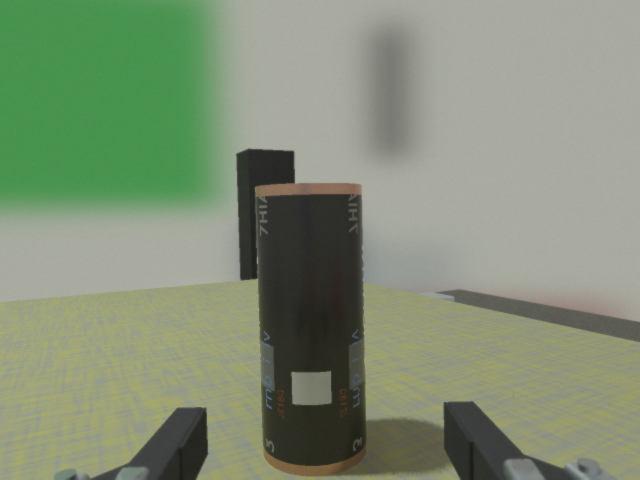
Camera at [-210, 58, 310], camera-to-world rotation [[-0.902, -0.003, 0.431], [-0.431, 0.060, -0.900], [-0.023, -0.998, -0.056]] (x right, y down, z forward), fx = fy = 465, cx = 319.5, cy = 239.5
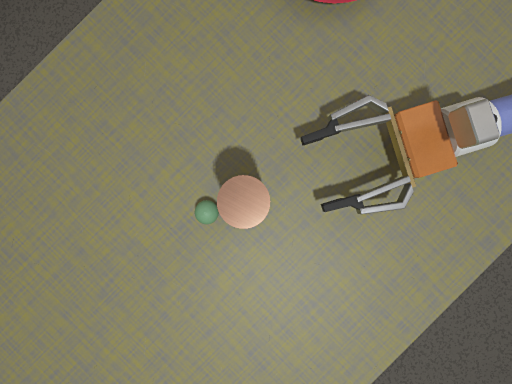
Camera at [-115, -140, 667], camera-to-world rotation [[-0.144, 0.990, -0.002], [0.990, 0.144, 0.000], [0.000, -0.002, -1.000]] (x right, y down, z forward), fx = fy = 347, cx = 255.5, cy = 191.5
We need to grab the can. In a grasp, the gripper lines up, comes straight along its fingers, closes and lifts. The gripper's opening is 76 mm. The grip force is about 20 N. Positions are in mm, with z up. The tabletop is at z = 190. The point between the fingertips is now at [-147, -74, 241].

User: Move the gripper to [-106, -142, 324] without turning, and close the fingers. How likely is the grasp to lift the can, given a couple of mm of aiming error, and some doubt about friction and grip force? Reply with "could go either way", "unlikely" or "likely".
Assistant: could go either way
